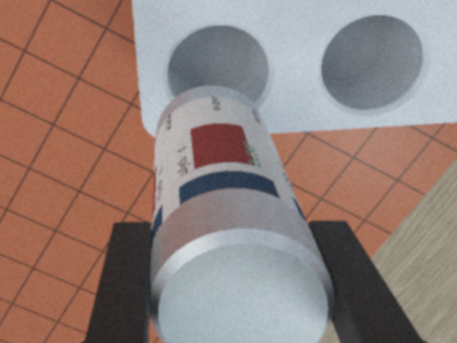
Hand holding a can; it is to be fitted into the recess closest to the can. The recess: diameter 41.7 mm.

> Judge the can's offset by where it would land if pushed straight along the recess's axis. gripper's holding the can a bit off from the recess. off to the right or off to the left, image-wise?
to the left
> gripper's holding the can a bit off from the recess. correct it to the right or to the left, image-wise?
to the right
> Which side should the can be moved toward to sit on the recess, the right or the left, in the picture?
right
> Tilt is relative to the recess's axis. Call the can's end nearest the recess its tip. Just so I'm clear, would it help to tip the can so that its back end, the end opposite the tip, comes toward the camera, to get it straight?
No
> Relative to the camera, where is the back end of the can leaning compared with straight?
Toward the camera
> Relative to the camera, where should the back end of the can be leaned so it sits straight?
Away from the camera
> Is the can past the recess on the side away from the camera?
Yes
